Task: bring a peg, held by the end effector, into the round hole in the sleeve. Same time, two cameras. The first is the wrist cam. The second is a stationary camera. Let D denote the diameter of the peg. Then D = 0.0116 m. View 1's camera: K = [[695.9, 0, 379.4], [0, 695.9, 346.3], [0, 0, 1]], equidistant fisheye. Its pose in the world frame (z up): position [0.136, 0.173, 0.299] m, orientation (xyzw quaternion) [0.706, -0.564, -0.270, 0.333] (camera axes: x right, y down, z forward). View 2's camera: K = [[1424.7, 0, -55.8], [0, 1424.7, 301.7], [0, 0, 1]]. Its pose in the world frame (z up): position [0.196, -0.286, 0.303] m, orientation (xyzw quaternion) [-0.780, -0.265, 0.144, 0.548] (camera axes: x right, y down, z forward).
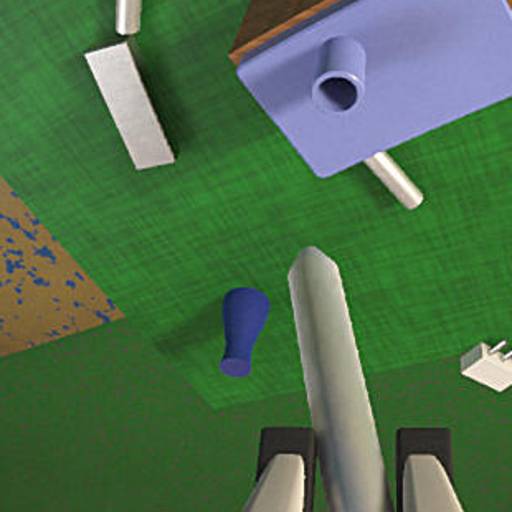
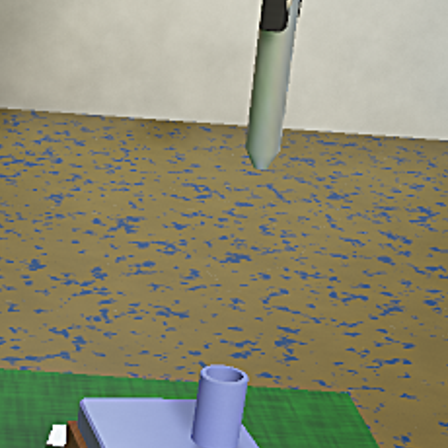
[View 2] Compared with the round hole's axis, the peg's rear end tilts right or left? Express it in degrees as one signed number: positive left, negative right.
+1

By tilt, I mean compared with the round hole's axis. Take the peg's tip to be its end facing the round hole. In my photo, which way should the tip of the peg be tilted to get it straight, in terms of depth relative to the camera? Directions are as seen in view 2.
Toward the camera

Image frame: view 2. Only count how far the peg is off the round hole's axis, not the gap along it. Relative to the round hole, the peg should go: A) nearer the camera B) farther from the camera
A

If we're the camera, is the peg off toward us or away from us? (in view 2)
away from us

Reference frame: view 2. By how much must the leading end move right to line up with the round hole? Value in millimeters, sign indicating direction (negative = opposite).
-2
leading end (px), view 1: [309, 254]
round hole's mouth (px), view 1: [337, 94]
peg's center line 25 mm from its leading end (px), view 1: [325, 333]
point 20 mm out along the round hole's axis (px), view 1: [333, 127]
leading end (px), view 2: [260, 166]
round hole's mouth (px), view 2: [224, 374]
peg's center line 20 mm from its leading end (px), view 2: [267, 112]
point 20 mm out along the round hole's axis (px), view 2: [232, 322]
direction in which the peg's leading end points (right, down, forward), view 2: [0.01, 0.85, 0.53]
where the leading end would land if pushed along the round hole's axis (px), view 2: [229, 372]
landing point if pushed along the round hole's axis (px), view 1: [329, 91]
